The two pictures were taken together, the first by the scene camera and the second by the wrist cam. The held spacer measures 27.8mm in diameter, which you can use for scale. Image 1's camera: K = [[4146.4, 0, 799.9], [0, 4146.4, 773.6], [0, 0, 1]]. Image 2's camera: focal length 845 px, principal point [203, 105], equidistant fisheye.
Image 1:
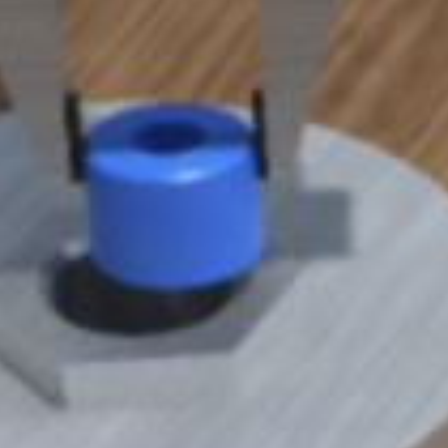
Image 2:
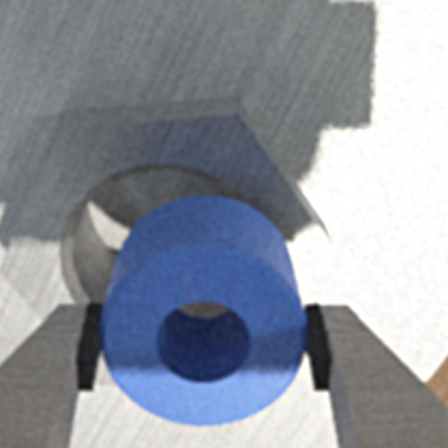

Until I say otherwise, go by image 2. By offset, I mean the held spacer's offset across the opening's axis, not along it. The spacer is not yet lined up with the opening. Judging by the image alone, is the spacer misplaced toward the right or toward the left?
Toward the right
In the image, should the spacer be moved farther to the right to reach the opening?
No
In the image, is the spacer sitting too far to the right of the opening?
Yes
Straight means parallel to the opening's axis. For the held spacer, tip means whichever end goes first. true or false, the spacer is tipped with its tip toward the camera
false
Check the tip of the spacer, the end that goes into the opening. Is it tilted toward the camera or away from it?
Away from it
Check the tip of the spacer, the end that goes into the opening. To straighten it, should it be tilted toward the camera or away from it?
Toward the camera
